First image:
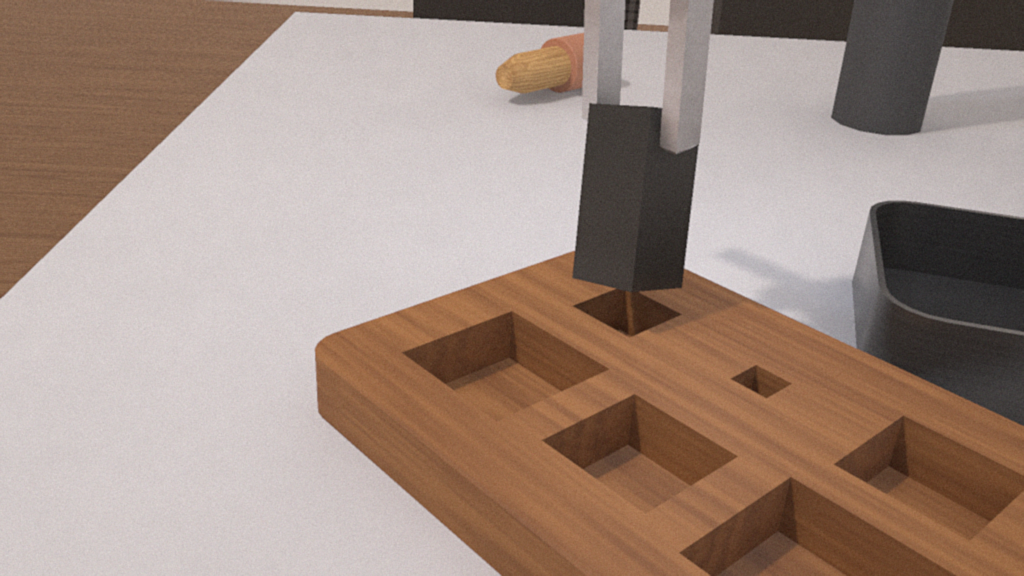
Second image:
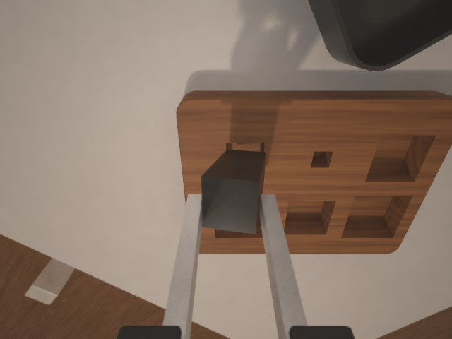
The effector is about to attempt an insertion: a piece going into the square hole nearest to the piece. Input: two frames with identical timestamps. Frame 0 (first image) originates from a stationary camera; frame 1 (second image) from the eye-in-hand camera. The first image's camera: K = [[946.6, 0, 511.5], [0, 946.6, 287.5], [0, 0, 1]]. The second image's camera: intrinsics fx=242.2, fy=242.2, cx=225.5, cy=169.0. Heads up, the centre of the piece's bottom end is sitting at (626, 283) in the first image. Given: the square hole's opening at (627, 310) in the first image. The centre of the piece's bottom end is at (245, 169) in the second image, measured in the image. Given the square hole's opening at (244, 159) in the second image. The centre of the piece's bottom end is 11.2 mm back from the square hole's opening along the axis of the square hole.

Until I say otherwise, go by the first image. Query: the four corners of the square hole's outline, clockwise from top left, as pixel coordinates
(572, 305), (624, 285), (682, 314), (629, 337)

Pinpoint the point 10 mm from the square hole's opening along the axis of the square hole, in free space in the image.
(630, 284)

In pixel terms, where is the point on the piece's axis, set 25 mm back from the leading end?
(634, 211)

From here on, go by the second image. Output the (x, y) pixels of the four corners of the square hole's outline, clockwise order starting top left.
(225, 142), (264, 142), (261, 175), (225, 175)

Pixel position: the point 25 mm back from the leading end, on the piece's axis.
(240, 181)

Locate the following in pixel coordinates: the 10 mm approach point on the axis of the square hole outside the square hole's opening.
(245, 166)

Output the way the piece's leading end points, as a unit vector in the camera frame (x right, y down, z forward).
[0.21, -0.28, 0.94]

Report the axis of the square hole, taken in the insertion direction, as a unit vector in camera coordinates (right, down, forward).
[0.00, -0.50, 0.86]

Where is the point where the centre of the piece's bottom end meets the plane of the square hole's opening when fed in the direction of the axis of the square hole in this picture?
(244, 161)

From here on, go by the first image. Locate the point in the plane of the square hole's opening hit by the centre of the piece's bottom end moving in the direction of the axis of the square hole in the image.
(623, 311)

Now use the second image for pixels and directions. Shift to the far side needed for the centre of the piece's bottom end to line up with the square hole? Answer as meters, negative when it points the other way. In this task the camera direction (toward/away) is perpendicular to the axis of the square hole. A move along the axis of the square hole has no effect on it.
-0.0018

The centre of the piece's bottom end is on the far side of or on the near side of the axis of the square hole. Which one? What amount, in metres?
0.0018 m to the far side

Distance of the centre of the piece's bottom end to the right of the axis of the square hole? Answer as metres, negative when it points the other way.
-0.0003

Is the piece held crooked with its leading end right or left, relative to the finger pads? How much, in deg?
12° right

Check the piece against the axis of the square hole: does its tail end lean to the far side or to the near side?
Near side

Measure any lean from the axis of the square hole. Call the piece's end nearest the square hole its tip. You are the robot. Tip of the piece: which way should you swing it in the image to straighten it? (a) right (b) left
b

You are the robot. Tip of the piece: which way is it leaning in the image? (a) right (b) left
a

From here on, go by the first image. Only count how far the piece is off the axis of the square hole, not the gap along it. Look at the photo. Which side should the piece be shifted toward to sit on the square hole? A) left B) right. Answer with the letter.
B

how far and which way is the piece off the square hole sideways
1.2 mm left
